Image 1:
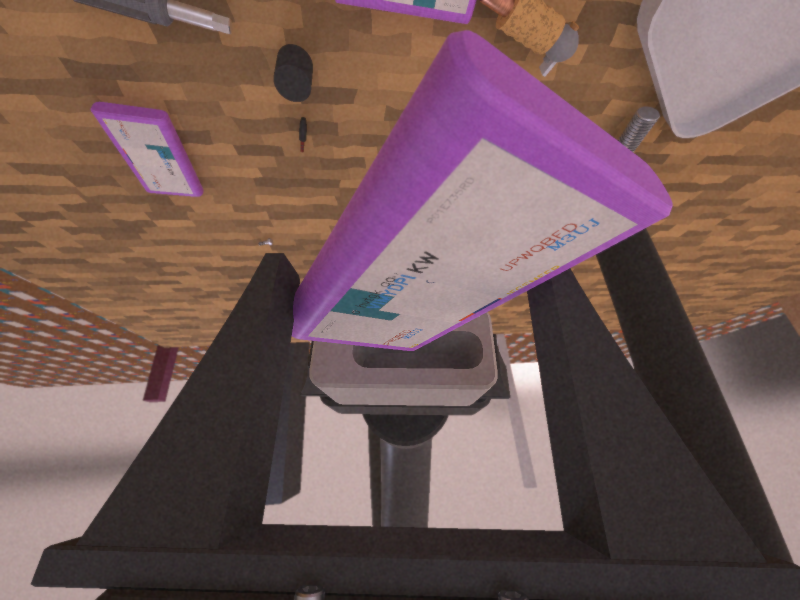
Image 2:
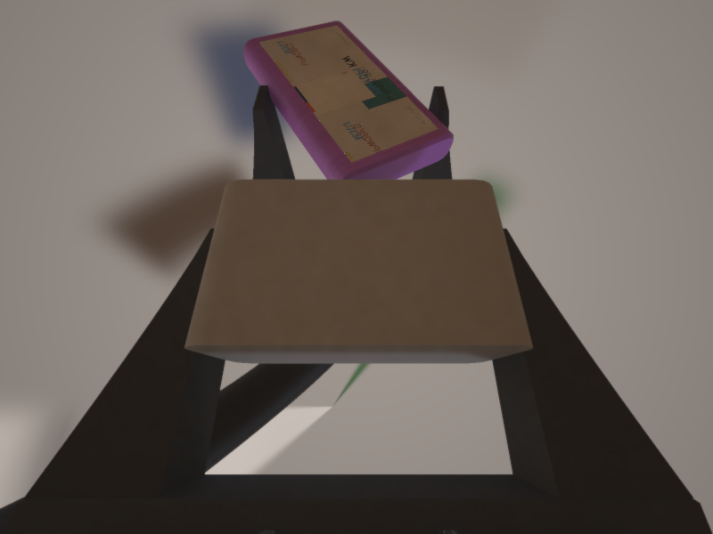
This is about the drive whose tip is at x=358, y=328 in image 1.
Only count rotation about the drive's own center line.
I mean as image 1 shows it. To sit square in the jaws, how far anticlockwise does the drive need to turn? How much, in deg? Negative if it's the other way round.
-6

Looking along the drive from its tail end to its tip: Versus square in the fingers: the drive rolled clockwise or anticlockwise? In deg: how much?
Anticlockwise, 6°
